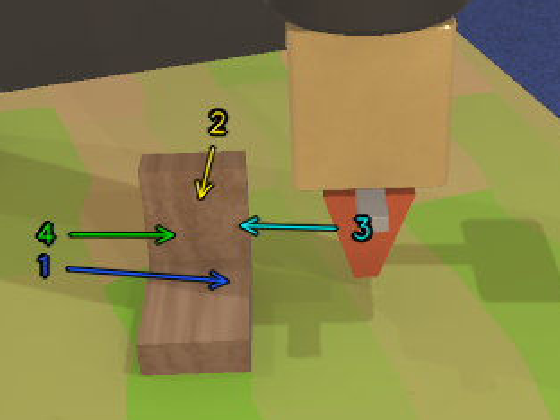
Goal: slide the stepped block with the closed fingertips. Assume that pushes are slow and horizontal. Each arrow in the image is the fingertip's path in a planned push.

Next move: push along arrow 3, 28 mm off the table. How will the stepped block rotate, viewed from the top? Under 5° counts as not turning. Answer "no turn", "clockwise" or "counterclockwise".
counterclockwise
